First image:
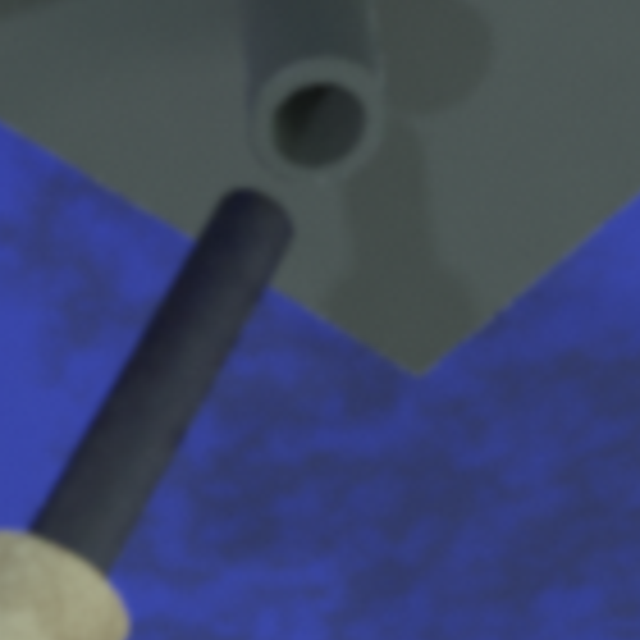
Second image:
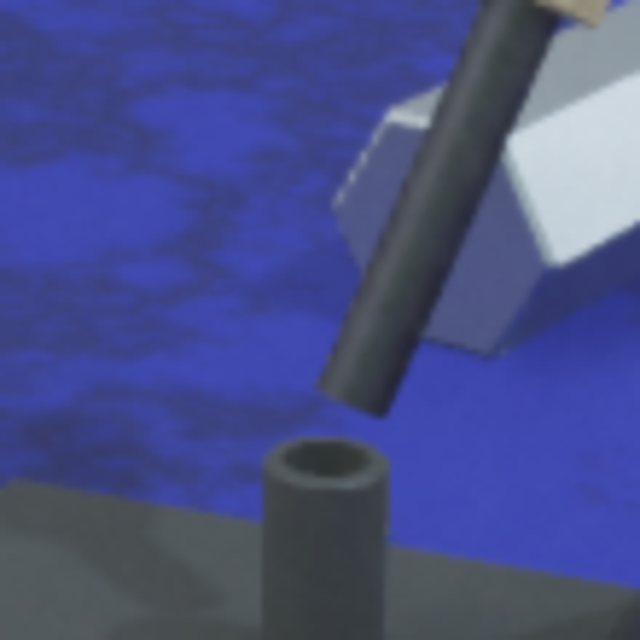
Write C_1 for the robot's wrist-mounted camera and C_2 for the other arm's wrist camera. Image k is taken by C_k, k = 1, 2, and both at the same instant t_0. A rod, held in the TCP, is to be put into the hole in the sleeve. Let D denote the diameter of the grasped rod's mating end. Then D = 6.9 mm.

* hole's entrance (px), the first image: (317, 126)
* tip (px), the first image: (254, 222)
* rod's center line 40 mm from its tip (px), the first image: (33, 613)
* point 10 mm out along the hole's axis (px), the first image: (327, 212)
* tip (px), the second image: (350, 402)
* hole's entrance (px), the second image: (326, 458)
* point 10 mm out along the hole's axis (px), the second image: (329, 348)
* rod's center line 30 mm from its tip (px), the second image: (490, 80)
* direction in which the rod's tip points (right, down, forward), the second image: [-0.42, 0.88, 0.22]
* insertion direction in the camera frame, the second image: [-0.07, 0.86, 0.51]
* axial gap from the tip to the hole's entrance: 2 mm
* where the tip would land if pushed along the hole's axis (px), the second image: (349, 420)
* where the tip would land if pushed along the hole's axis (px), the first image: (253, 208)
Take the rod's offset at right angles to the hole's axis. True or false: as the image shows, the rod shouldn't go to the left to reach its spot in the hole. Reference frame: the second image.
False
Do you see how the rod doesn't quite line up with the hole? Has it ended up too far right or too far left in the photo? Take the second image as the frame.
It's ended up too far right.
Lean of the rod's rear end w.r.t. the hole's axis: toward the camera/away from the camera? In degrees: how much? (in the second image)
away, 15 degrees
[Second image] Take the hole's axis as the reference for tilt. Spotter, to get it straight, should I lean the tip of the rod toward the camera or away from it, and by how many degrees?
Away from the camera, 15°
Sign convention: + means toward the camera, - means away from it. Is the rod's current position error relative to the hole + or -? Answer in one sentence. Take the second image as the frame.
The error is -.
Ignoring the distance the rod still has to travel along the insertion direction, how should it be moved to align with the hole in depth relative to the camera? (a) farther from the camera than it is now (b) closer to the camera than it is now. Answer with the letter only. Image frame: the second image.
b
